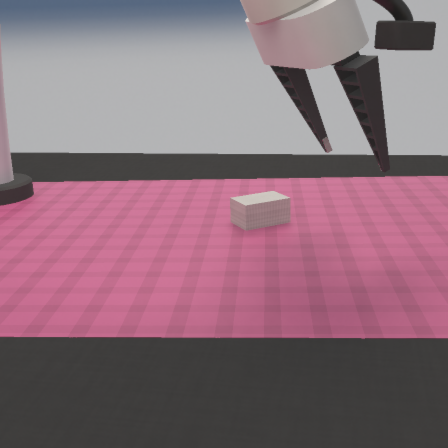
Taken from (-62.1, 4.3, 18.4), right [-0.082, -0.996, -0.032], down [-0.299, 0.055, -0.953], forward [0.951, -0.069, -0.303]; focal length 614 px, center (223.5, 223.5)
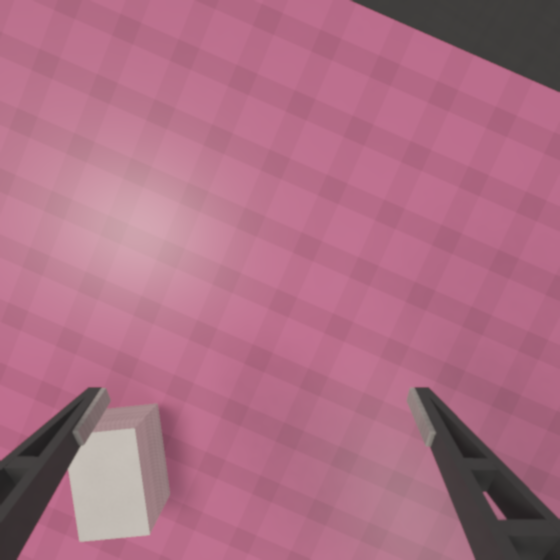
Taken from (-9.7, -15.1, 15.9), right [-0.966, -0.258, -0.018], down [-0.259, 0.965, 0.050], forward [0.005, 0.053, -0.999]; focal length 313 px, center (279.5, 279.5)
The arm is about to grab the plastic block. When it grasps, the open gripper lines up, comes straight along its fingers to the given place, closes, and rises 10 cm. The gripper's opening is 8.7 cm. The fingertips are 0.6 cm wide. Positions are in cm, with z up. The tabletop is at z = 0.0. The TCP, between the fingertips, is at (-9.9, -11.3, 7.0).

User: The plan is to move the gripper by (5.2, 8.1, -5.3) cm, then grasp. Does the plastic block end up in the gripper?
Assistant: Yes.
